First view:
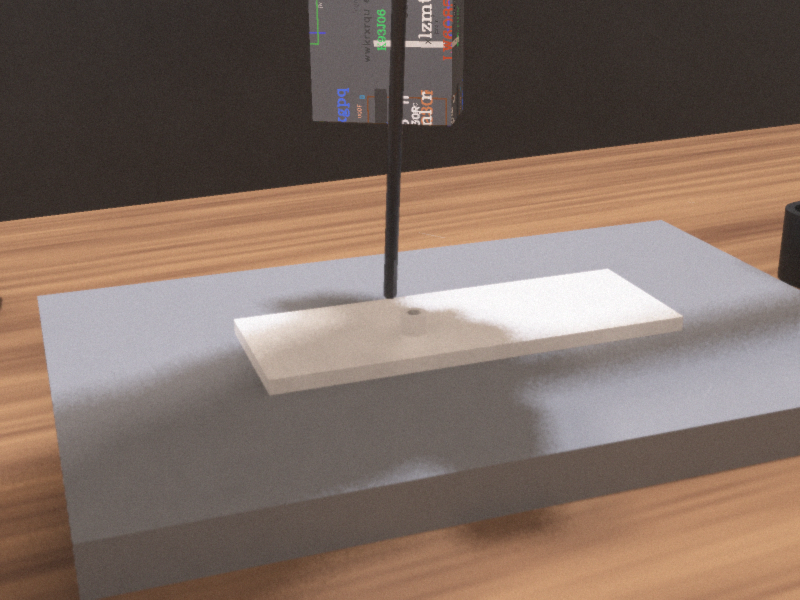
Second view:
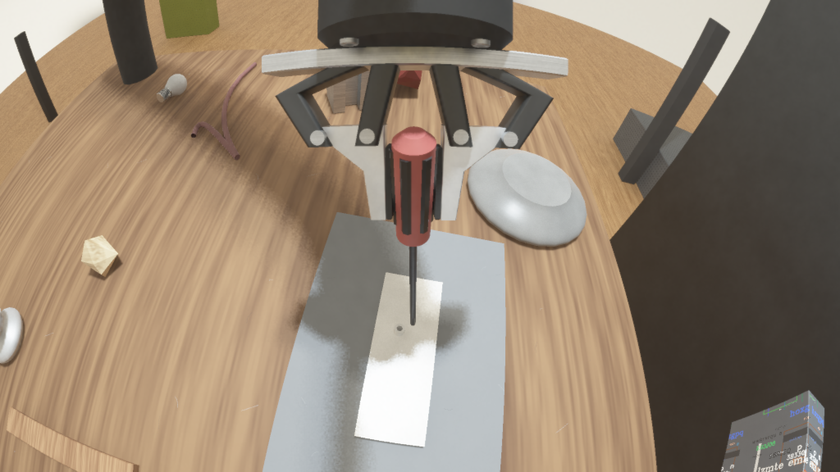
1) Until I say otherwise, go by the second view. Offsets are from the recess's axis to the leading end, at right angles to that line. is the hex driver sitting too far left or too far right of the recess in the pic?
too far right

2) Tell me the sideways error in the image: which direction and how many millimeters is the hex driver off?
Right, 6.2 mm

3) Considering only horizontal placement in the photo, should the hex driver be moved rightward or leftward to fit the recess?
It should be moved leftward.

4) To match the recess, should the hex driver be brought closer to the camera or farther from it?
Closer

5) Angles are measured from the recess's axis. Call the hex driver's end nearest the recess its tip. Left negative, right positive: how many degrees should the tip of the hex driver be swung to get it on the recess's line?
-7°

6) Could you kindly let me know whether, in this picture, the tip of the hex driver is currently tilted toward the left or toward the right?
The tip is tilted toward the right.

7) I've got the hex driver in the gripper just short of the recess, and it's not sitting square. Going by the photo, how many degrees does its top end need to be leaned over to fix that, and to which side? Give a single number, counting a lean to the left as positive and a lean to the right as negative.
-7°
